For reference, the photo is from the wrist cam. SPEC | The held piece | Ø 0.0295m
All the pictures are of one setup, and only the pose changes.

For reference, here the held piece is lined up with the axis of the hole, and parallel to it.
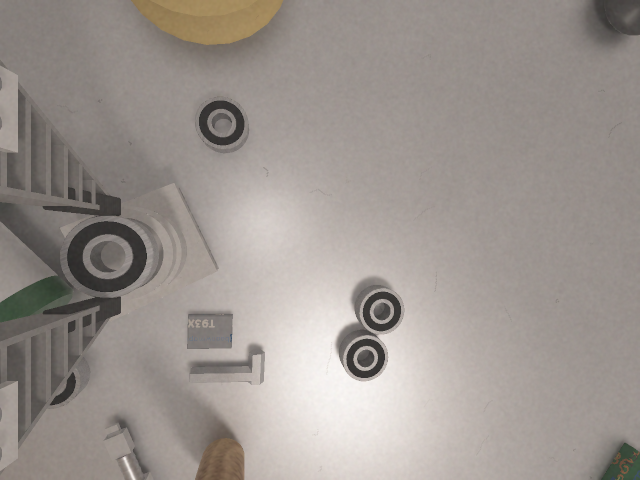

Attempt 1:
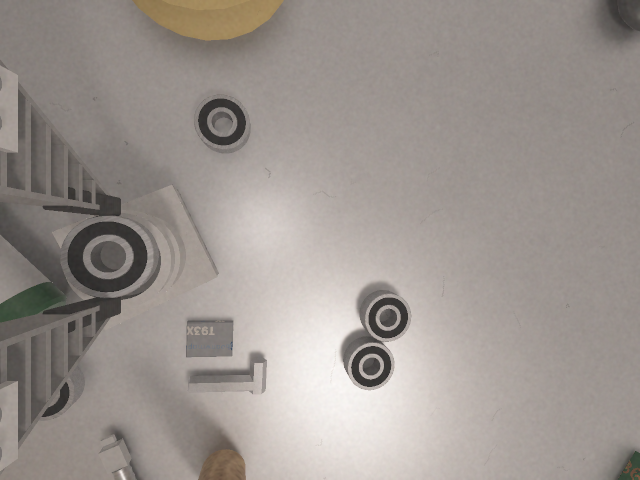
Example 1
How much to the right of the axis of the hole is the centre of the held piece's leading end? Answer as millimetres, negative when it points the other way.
0

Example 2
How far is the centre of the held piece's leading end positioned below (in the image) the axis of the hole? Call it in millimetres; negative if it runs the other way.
-2

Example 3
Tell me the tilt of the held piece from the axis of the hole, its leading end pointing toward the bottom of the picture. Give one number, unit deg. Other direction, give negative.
-0.6

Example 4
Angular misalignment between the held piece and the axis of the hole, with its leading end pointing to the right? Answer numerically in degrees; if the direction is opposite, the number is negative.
-1.0

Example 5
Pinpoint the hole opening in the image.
(119, 261)

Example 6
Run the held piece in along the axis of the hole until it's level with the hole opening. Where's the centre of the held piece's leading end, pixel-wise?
(117, 255)

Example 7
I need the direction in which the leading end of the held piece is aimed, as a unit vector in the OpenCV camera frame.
[-0.29, -0.01, 0.96]

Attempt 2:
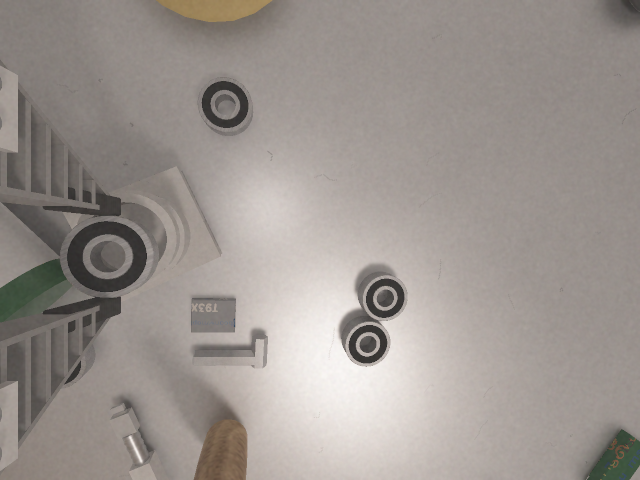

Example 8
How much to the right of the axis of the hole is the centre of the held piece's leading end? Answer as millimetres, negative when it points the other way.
-2

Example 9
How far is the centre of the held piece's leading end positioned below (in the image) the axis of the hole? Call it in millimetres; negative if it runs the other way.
6

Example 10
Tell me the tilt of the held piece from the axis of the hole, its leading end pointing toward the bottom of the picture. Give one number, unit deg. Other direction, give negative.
2.9

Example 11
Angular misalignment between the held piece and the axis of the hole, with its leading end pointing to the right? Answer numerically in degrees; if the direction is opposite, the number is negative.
-0.4

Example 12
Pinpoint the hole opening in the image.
(127, 239)

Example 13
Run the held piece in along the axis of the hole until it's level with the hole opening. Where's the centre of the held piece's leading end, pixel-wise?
(123, 253)

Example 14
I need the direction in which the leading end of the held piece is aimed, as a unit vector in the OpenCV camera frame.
[-0.27, 0.00, 0.96]

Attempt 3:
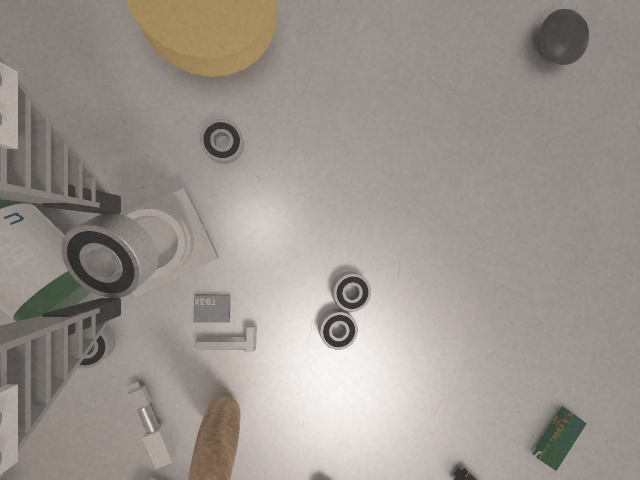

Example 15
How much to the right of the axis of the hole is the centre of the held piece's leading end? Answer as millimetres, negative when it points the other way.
2

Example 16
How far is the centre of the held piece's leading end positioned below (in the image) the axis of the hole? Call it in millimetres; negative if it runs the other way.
2

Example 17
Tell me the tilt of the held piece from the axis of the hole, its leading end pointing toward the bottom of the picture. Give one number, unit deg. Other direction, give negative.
-24.7

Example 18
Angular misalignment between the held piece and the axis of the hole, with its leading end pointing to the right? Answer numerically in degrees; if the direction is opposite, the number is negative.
21.4

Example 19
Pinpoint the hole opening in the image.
(148, 242)

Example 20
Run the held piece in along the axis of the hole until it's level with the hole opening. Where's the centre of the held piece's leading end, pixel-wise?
(152, 246)

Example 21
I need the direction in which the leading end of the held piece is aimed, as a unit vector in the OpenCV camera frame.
[0.13, -0.42, 0.90]

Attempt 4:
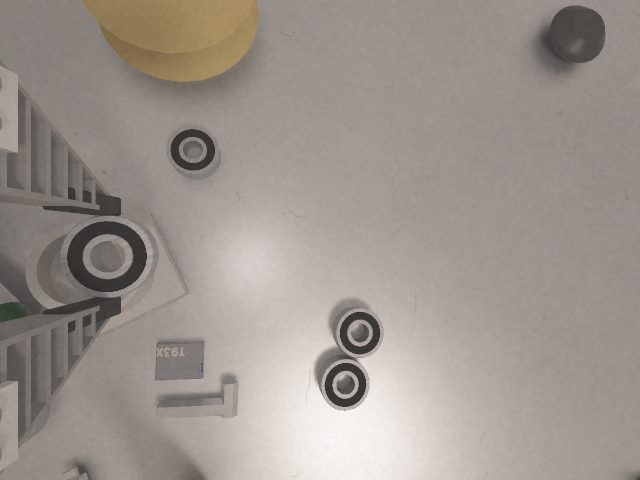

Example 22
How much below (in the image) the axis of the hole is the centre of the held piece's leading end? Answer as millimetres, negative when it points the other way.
-8

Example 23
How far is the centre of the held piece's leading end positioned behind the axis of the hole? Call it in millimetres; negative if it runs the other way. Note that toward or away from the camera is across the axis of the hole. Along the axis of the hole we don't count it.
-14

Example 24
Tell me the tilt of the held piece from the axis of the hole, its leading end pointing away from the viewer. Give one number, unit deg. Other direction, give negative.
2.7

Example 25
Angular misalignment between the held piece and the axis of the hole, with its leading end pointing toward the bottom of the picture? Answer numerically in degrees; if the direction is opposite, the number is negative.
-8.2

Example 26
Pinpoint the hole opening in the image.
(80, 268)

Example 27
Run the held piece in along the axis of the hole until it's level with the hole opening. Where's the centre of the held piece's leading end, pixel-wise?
(125, 258)

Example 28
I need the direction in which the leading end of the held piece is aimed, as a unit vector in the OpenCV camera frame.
[-0.27, 0.00, 0.96]
